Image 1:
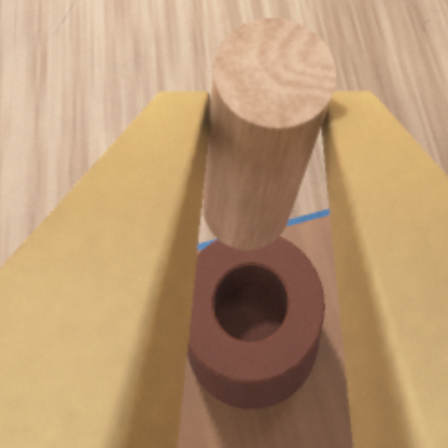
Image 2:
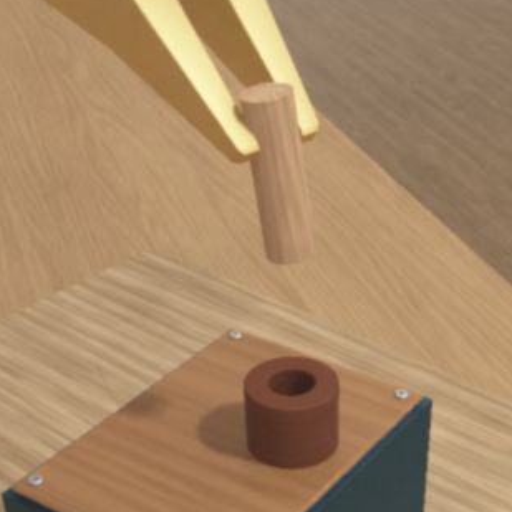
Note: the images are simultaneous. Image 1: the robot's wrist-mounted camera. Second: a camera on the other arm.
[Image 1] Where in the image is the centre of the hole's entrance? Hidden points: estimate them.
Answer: (251, 301)

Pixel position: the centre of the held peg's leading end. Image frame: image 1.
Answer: (246, 205)

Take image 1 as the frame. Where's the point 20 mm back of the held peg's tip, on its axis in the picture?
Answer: (257, 156)

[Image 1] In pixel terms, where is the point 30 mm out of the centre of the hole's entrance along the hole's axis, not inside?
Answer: (248, 245)

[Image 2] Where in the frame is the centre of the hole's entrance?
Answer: (291, 381)

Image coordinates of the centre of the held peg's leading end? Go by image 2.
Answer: (290, 252)

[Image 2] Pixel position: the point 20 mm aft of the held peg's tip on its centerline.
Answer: (280, 185)

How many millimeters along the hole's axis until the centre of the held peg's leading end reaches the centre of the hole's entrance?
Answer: 43.9 mm

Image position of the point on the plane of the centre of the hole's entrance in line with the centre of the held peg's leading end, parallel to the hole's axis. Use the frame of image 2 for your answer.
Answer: (293, 383)

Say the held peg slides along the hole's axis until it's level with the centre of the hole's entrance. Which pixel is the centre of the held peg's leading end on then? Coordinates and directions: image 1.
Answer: (250, 295)

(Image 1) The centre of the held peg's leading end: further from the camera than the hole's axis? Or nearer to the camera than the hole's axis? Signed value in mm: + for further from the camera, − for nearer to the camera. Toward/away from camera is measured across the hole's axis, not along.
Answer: 1.2

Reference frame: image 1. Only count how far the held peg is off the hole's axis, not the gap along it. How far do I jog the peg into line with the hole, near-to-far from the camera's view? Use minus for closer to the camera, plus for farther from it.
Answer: -1.2 mm

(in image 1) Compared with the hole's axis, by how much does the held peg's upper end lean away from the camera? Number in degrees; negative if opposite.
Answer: -5

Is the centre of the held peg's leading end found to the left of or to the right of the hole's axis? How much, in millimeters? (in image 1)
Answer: 0.0 mm

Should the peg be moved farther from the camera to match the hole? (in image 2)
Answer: Yes

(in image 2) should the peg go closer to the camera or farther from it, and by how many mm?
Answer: farther from the camera, 0.9 mm
